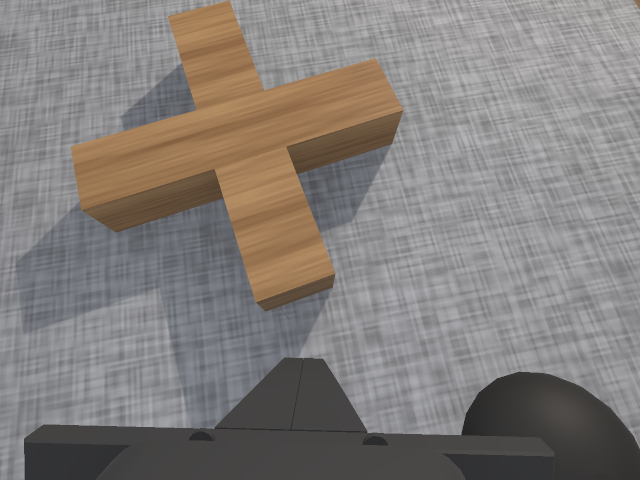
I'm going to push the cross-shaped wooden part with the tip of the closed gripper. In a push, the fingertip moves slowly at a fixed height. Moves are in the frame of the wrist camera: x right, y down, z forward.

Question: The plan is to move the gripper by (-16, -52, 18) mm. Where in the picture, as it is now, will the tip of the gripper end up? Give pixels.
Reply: (266, 228)

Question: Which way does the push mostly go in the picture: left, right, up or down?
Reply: up

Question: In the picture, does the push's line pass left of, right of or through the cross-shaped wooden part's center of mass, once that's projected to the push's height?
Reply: Through it

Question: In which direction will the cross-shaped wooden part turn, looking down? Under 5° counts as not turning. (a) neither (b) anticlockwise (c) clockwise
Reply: a
